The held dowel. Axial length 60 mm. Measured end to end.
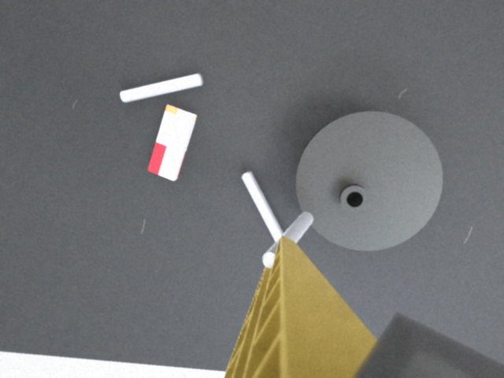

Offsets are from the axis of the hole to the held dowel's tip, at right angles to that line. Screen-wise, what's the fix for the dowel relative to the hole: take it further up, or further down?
Take it further up on the screen.
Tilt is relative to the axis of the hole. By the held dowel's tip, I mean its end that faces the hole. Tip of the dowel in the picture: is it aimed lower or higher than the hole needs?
higher
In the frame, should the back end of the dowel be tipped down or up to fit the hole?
up
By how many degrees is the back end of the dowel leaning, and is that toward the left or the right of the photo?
16°, toward the left.
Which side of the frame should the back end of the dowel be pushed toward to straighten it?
Right
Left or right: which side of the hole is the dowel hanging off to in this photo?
left
